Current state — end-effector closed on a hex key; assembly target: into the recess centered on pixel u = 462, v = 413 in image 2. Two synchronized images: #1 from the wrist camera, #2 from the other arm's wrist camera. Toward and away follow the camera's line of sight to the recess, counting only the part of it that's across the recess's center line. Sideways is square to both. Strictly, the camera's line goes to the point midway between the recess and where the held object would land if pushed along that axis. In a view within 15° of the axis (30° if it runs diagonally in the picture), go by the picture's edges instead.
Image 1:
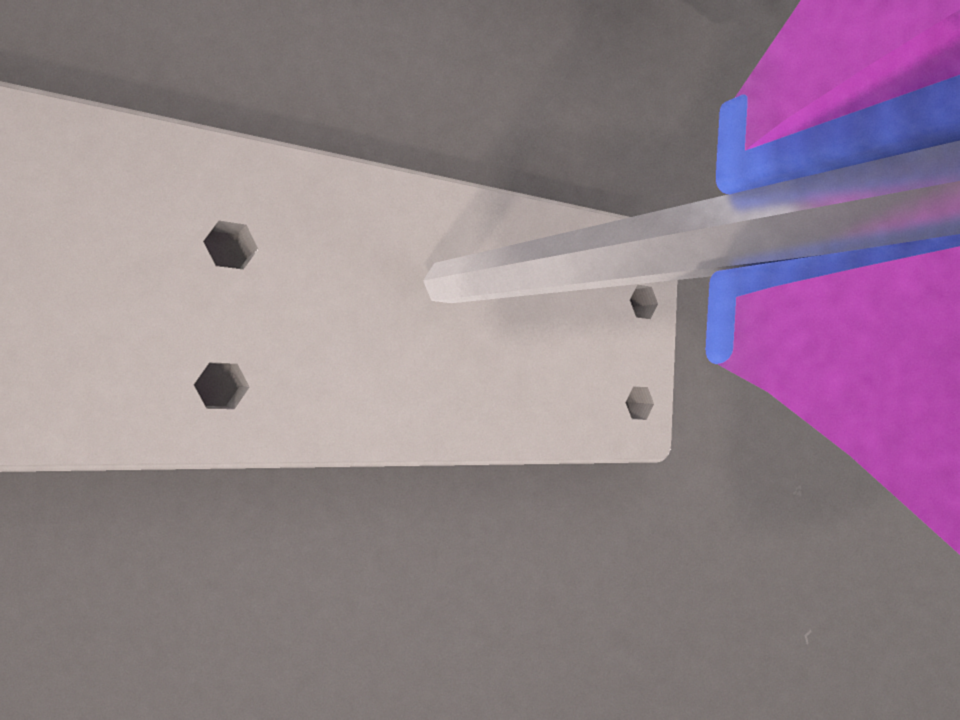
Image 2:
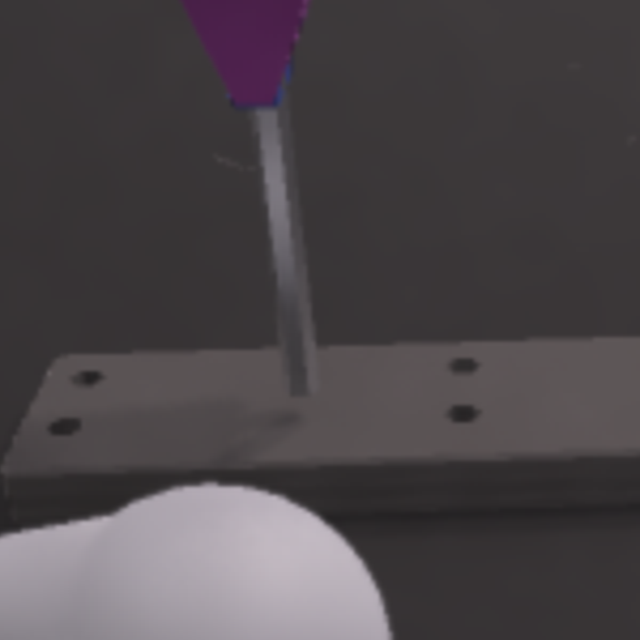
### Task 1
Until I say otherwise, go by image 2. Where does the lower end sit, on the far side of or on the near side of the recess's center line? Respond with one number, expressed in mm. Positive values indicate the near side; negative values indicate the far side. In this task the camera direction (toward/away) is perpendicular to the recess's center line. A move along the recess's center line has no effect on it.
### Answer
-4.5
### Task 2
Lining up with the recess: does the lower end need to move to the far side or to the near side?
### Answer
near side
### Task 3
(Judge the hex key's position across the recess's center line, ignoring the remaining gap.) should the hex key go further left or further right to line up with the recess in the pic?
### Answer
further right
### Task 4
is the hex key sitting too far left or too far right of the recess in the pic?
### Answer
too far left
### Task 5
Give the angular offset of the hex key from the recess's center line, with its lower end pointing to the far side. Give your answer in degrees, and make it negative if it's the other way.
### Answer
-2.2
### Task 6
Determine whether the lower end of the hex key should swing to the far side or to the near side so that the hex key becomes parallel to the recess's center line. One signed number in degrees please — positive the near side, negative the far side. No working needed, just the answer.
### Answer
-2.2
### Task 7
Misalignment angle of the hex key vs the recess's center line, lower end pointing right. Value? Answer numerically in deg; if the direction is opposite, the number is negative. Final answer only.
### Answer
-0.2
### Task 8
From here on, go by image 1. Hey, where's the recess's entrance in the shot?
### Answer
[231, 245]
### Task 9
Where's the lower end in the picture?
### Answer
[441, 283]
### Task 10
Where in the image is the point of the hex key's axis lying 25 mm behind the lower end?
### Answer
[545, 266]
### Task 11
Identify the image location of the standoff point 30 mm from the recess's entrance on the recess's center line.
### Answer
[288, 188]
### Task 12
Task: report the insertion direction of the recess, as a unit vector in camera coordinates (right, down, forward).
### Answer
[-0.48, 0.01, 0.88]
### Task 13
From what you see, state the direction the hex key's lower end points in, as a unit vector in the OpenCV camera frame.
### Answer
[-0.48, -0.03, 0.88]
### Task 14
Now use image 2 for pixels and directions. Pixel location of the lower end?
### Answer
[302, 391]
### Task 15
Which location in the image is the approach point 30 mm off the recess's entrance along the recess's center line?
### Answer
[453, 245]
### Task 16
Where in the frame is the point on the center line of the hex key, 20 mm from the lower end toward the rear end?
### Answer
[289, 278]
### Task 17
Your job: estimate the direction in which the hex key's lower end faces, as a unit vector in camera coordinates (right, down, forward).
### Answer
[0.02, 0.83, 0.56]
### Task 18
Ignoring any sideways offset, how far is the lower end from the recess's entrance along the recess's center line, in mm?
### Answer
4.1 mm
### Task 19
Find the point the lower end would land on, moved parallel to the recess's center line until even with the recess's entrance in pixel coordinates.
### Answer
[305, 412]
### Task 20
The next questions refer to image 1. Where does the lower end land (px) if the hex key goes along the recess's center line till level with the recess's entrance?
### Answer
[429, 286]
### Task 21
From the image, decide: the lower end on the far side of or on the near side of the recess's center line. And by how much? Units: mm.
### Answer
far side, 22.3 mm
